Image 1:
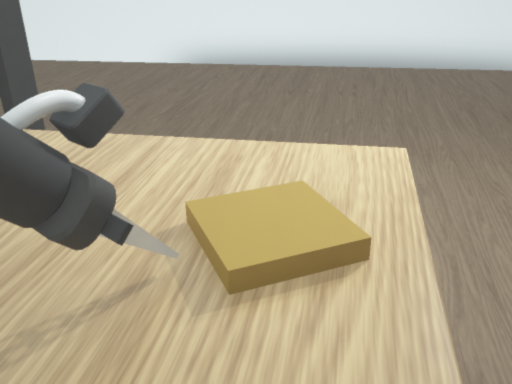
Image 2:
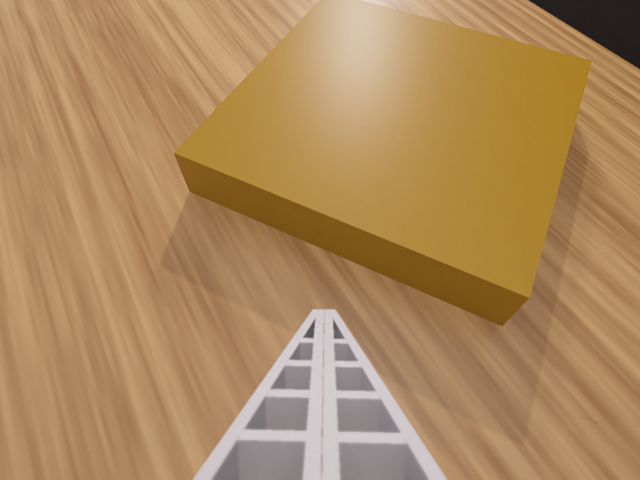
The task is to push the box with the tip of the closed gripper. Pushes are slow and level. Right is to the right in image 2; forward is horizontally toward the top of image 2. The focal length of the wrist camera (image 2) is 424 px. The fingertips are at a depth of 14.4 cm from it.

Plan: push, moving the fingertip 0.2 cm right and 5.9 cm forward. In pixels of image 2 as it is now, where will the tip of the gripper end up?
(328, 183)

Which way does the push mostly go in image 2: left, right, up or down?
up

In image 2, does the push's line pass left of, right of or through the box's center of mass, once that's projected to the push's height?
Left of it

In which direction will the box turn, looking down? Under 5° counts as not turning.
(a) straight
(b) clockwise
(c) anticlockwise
b
